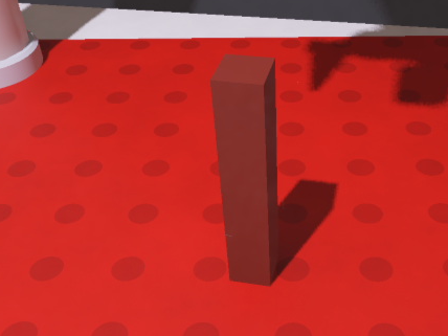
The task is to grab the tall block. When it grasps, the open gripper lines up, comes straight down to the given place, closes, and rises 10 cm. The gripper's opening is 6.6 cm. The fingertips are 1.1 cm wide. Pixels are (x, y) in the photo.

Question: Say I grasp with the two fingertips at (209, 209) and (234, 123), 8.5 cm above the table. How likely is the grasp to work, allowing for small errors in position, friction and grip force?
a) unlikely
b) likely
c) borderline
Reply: b
